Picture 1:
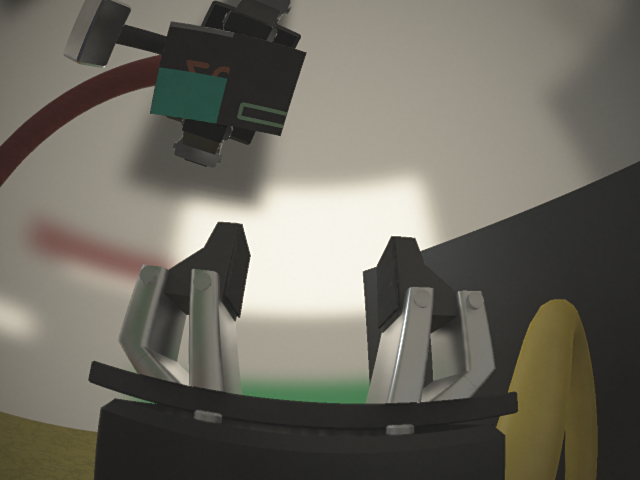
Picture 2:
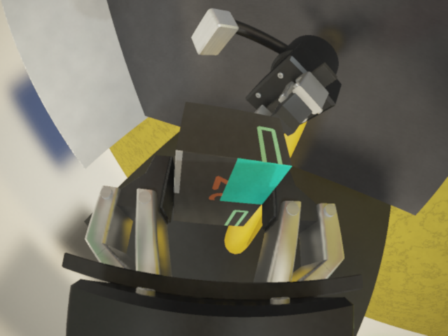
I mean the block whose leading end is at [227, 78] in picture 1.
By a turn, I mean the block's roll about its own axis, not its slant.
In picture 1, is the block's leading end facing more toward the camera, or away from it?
Toward

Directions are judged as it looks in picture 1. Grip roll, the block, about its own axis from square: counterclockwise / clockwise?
Counterclockwise

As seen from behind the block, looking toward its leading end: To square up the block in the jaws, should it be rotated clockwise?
No

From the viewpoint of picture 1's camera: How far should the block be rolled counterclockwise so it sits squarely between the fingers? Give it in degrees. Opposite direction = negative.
-8
